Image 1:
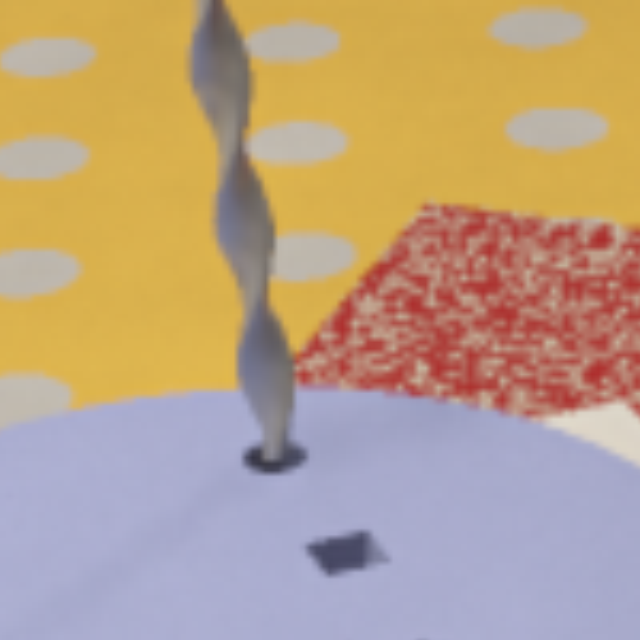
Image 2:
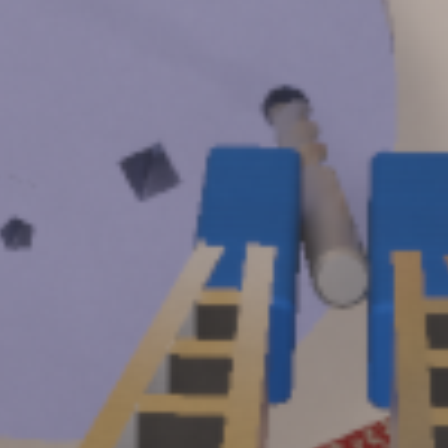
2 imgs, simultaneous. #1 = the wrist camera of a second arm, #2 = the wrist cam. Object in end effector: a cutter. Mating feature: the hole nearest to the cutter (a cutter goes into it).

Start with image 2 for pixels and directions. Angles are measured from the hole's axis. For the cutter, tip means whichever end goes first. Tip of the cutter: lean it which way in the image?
Right
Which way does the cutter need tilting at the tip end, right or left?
Right
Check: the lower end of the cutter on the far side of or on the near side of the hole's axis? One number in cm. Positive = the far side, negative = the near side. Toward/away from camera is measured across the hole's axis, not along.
0.02
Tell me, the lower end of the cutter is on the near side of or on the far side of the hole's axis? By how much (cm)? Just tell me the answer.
Far side, 0.02 cm
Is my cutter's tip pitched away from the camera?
Yes.
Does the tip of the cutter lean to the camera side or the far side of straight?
It leans to the far side, by 6°.
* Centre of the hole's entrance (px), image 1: (274, 457)
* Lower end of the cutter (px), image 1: (277, 450)
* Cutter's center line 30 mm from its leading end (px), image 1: (218, 61)
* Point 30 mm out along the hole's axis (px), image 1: (249, 79)
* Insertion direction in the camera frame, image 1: [0.05, 0.76, 0.65]
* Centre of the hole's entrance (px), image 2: (286, 109)
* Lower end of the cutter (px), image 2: (290, 112)
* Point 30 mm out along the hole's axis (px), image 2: (276, 196)
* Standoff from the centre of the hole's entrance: 0.03 cm
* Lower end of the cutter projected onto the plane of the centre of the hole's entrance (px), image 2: (291, 111)
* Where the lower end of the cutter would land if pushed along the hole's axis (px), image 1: (278, 454)
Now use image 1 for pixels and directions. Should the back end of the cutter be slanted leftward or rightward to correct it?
It should be slanted rightward.
